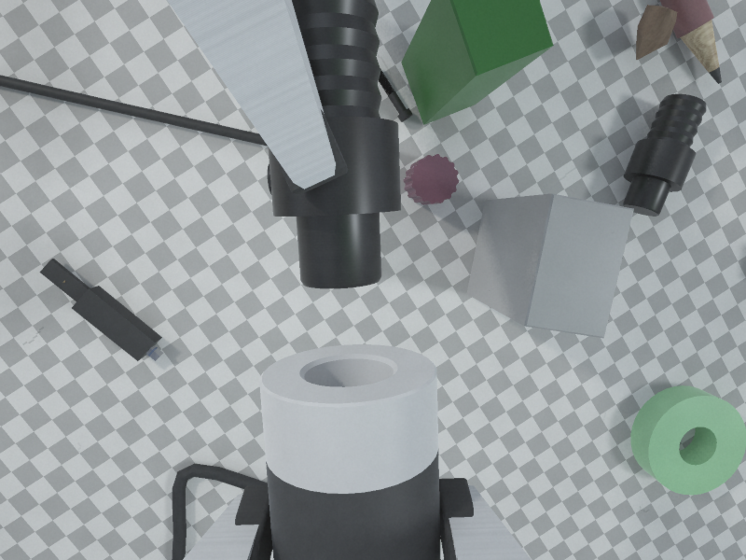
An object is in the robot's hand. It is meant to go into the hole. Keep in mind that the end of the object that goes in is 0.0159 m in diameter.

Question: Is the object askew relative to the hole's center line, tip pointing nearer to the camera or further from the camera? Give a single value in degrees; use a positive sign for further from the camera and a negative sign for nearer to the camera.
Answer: 1
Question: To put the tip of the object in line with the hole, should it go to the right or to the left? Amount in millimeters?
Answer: 0.5 mm right
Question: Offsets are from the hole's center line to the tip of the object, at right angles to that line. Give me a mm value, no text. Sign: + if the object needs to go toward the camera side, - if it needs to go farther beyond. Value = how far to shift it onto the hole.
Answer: 9.5
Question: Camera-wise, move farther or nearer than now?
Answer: Nearer
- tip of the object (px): (341, 281)
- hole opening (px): (348, 368)
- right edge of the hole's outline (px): (393, 366)
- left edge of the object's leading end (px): (303, 283)
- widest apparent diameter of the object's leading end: 77 px
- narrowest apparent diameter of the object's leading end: 13 px
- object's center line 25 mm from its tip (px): (334, 149)
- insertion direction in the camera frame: [0.04, 0.99, 0.15]
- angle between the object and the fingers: 22°
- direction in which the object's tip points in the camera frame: [0.04, 0.98, 0.17]
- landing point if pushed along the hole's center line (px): (345, 353)
